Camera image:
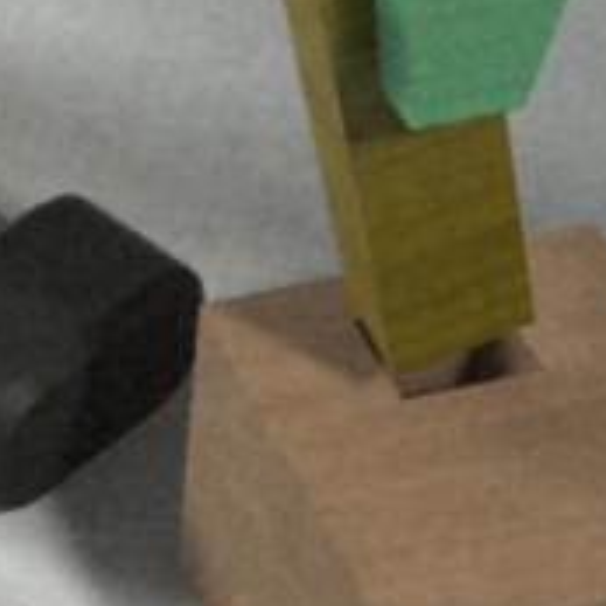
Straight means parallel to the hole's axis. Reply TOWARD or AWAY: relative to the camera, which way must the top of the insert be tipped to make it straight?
AWAY

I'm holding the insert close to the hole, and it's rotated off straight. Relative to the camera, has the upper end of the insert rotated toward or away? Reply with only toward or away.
toward

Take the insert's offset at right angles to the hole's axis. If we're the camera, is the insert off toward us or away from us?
toward us

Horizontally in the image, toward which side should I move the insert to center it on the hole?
The right.

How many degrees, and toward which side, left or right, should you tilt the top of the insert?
10 degrees, right
